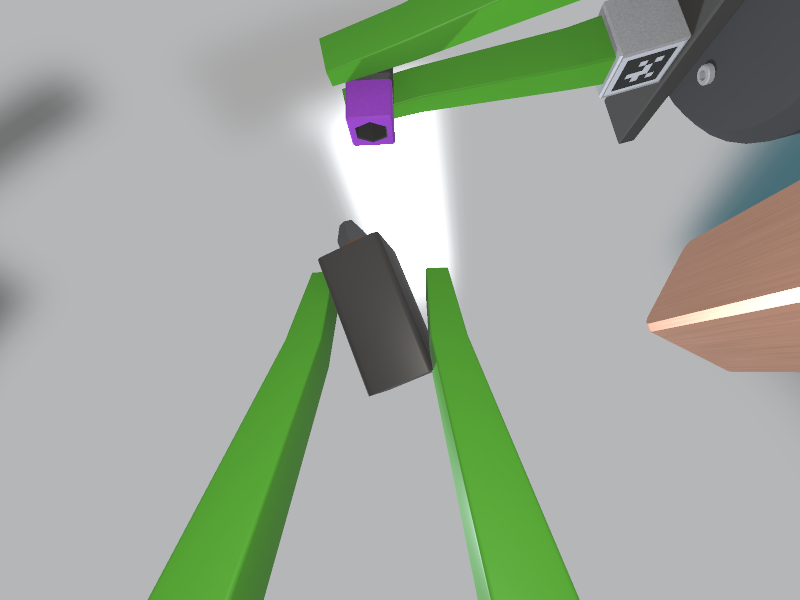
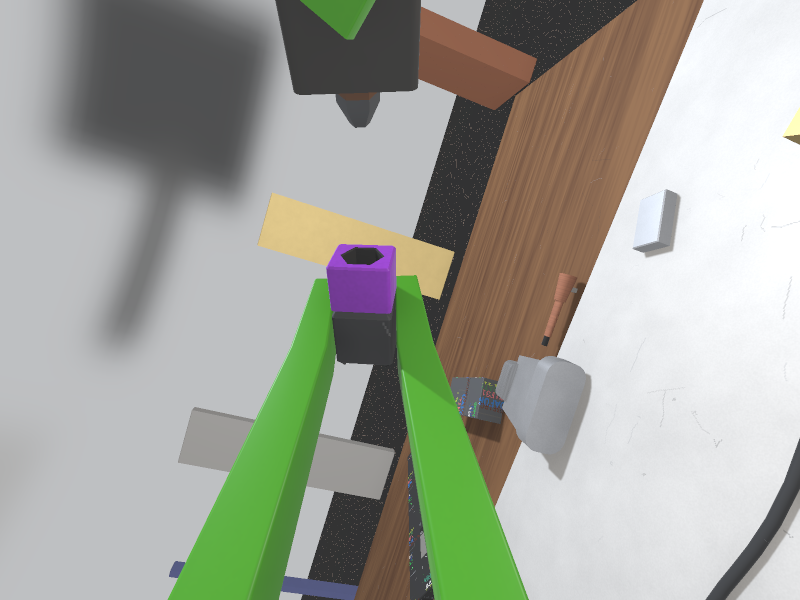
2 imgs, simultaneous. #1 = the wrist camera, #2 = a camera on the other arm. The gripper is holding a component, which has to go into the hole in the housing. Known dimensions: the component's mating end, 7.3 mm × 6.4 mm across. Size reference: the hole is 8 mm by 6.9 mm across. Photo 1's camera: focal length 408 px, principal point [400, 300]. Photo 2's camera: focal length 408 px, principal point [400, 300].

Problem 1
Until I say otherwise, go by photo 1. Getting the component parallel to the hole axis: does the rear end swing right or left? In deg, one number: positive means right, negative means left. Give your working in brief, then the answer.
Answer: Tip at [346, 223]
30 mm back along its center line: [394, 343]
If it were straight, that would be at [347, 353]
The difference has a component of 46.4 px right
At about 4.57 px/mm, that's 46.4 / 4.57 = 10.2 mm
Its rear end leans asin(10.2 / 30) = 20° that way, so its tip points left
=> -20

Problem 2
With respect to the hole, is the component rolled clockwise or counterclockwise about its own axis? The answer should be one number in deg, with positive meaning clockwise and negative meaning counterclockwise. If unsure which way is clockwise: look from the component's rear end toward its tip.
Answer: -10

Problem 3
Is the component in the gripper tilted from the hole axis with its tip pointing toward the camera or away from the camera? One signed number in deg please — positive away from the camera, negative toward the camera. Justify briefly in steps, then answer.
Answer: If it were straight, the component would be seen about 70° from end-on
It's seen about 65° from end-on
Its rear end leans 70 - 65 = 5° toward the camera, so its tip points away from the camera
=> 5

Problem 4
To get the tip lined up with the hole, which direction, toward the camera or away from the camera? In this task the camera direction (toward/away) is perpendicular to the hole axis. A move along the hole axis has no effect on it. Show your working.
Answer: Photo 1: tip at [346, 223], hole at [371, 132]
Photo 2: tip at [360, 122], hole at [362, 255]
Let g be the gap along the axis, d the offset away from photo 1's camera, and s the offset to the right in photo 1
s ≈ -6.2 mm
In photo 1 it looks 19.7 mm out along the axis: 0.85 g + 0.53 d + 0.02 s = 19.7
In photo 2 it looks 1.1 mm across the axis (right is positive): -0.95 d - 0.33 s = 1.1
Solving: g = 22.7 mm, d = 1.0 mm
=> toward

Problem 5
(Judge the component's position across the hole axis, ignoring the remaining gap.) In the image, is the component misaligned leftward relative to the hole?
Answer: Yes

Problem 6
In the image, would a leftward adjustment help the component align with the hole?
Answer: No
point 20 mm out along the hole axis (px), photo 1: [373, 211]
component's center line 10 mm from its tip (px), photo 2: [355, 61]
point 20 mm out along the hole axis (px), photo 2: [355, 146]
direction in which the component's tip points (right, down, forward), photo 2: [0.00, 0.61, 0.79]
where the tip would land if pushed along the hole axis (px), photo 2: [366, 242]
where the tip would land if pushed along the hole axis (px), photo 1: [346, 134]
